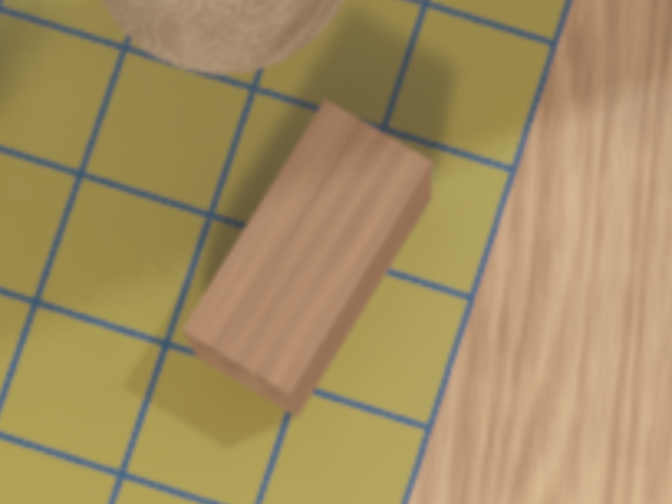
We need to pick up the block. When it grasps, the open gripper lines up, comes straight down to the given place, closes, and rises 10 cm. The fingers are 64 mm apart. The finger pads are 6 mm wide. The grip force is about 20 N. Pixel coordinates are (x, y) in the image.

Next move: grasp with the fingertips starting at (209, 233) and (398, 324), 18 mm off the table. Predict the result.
It's held firmly, and lifts cleanly.
